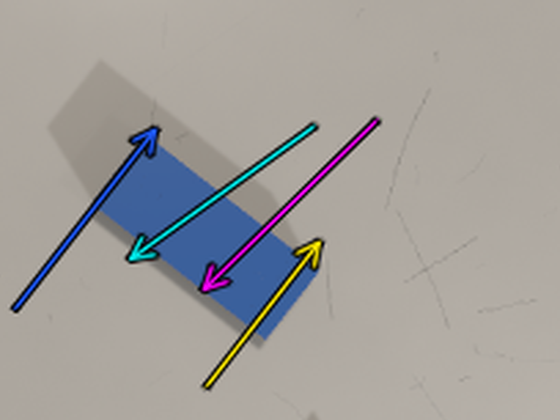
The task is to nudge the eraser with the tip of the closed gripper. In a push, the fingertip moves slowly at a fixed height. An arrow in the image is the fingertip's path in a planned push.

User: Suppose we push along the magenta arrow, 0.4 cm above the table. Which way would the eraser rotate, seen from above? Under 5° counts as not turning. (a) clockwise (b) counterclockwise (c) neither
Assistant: a
